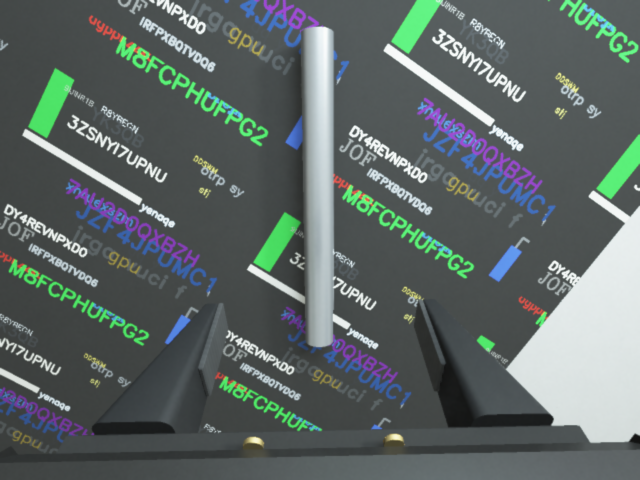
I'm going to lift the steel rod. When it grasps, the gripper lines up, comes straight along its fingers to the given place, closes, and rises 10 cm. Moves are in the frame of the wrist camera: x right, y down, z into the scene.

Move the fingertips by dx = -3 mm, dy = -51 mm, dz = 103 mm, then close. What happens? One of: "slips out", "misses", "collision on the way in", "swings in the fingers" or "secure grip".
secure grip

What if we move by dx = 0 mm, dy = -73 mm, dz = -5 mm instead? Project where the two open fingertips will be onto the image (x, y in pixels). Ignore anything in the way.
(222, 122) and (418, 119)

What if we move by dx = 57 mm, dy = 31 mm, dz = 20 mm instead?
(367, 377) and (533, 374)

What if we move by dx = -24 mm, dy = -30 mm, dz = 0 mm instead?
(163, 238) and (352, 234)
